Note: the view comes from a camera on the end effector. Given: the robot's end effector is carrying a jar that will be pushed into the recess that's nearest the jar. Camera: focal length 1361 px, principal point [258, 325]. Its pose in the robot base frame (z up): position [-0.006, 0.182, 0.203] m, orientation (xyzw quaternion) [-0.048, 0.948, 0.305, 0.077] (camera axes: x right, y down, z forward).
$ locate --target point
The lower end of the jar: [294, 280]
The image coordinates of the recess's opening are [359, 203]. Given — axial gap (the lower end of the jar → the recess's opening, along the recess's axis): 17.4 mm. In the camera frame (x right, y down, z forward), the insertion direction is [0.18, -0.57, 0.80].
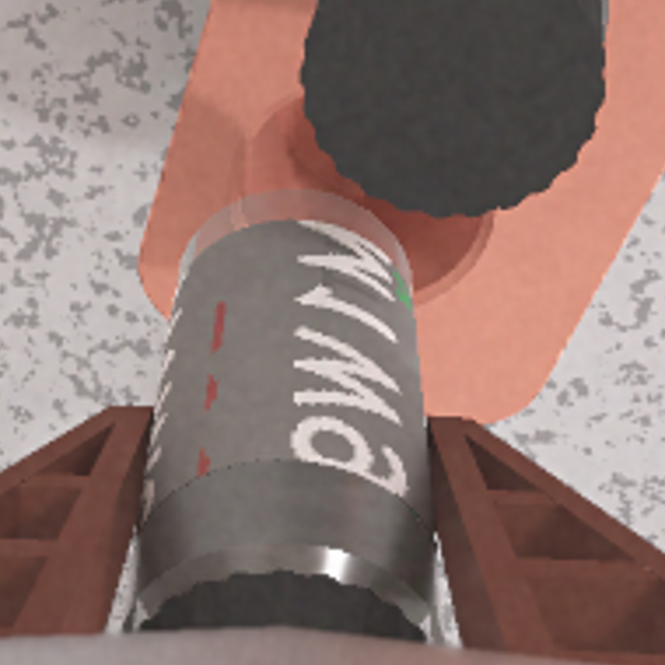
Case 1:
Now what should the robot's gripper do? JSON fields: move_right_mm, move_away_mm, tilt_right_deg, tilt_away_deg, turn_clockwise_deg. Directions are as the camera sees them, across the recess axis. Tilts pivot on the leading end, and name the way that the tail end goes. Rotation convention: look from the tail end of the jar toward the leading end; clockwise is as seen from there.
{"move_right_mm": 4.8, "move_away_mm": -1.0, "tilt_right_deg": -8, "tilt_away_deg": 1, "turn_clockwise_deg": 0}
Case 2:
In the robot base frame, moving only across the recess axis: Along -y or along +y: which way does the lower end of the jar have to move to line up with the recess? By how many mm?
0.3 mm -y
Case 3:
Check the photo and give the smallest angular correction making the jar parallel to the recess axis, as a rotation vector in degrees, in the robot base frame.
[0, 8, 0]
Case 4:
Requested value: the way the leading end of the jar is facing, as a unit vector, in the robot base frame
[0.14, 0.01, -0.99]
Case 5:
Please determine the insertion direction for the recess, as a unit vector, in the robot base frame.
[0.00, 0.00, -1.00]
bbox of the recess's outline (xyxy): [238, 89, 484, 305]
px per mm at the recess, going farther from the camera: 7.4
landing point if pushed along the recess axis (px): [317, 199]
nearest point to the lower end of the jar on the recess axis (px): [340, 284]
